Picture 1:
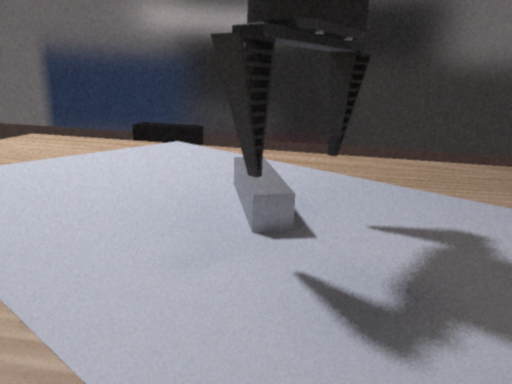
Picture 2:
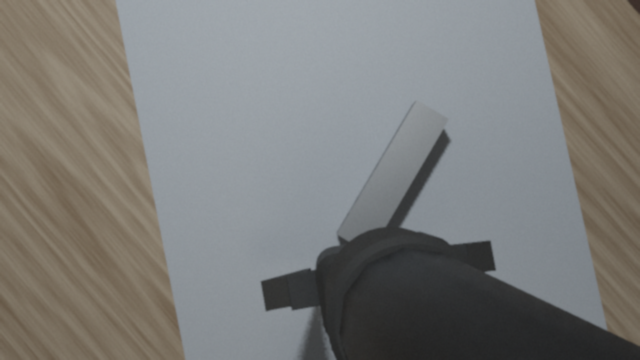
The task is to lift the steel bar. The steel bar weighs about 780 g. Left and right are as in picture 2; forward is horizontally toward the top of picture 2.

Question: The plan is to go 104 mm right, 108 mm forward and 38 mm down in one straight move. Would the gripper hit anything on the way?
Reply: Yes
